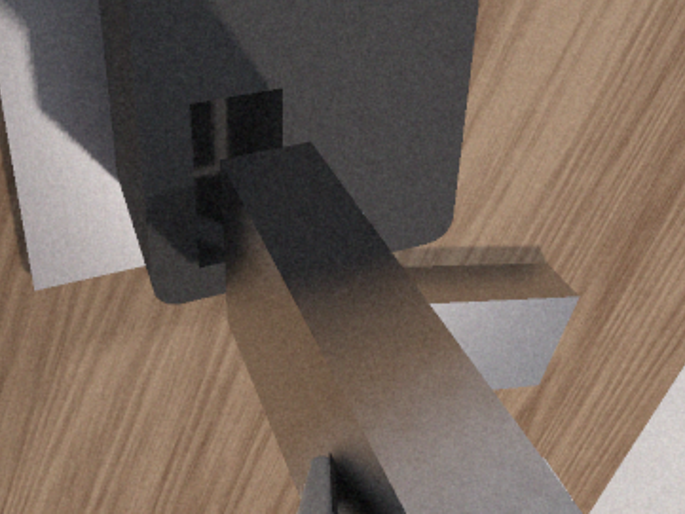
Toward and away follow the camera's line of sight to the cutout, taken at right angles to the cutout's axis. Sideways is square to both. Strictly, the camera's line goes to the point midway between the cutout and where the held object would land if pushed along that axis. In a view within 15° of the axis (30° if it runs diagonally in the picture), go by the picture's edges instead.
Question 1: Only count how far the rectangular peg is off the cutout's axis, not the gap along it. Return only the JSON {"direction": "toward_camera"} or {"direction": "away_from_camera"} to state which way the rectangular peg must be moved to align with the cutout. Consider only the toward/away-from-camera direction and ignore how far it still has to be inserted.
{"direction": "toward_camera"}
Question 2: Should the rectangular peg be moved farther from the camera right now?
No
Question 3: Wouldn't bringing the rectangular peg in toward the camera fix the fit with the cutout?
Yes
